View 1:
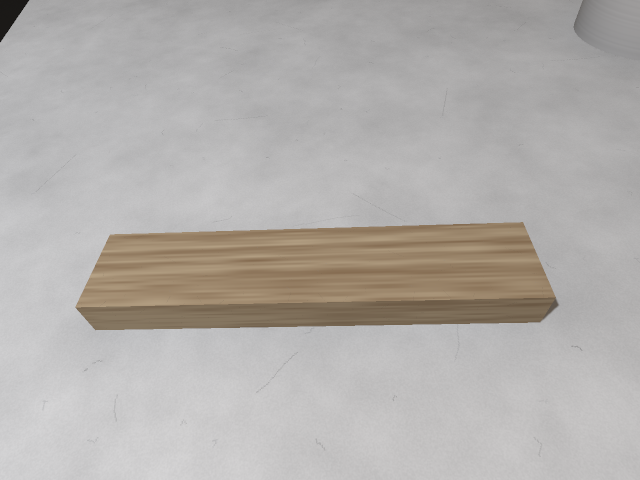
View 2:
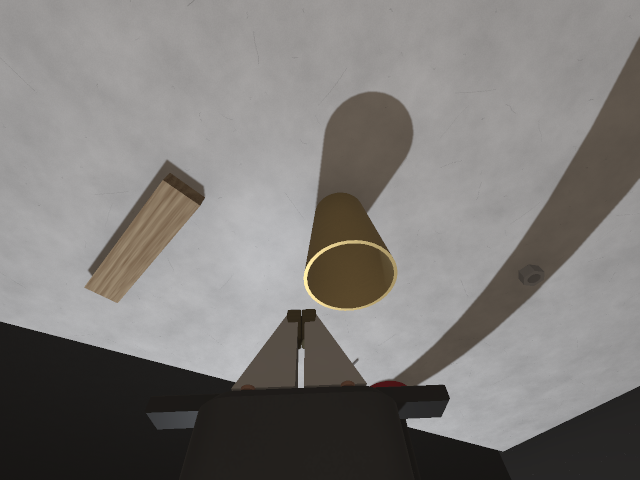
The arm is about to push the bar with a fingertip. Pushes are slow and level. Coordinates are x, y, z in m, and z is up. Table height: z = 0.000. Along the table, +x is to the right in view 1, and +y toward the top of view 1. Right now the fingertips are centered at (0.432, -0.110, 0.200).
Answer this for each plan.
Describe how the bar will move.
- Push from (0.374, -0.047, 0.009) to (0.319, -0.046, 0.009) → It slides along with almost no turn.
